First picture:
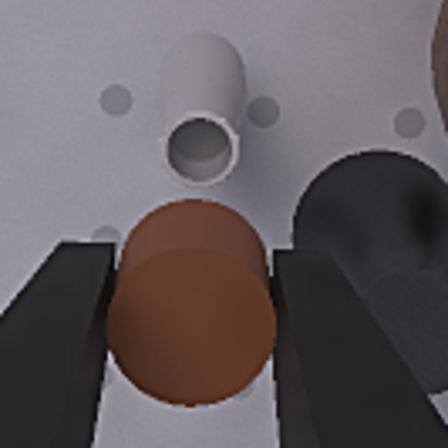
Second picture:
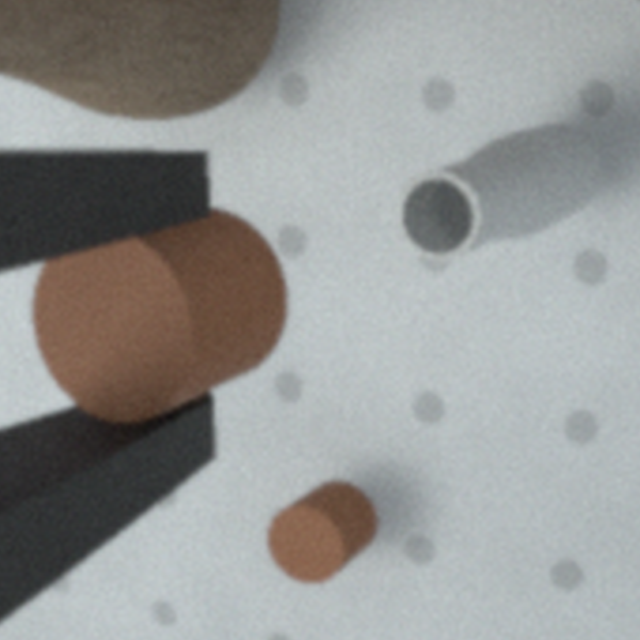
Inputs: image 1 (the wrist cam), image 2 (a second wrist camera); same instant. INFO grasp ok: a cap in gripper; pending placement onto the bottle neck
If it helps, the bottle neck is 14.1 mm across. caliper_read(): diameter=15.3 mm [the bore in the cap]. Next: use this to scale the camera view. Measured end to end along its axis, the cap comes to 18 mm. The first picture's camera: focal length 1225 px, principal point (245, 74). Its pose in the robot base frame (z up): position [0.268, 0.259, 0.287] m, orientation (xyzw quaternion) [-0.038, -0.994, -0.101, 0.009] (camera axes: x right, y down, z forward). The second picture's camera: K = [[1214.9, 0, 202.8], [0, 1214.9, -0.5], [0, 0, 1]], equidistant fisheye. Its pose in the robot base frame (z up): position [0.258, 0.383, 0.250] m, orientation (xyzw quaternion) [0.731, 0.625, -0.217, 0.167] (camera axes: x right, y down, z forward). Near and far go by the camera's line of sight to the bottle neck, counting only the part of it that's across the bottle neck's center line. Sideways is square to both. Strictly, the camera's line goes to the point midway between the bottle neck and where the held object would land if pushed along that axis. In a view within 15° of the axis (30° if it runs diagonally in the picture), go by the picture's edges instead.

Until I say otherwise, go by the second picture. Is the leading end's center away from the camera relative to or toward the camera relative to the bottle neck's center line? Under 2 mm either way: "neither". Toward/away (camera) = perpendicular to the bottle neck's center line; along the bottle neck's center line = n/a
neither

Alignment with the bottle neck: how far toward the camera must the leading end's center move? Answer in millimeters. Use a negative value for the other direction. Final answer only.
+1.4

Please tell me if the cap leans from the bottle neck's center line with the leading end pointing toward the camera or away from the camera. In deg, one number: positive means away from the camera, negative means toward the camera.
0
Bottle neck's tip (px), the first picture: (199, 150)
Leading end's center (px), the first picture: (193, 270)
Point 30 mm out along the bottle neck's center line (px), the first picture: (197, 201)
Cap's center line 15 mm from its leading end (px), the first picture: (191, 316)
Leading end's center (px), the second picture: (211, 293)
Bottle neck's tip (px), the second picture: (437, 216)
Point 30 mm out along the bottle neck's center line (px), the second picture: (354, 247)
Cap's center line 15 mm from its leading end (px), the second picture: (129, 320)
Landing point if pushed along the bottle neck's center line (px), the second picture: (428, 216)
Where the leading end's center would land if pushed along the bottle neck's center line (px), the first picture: (199, 142)
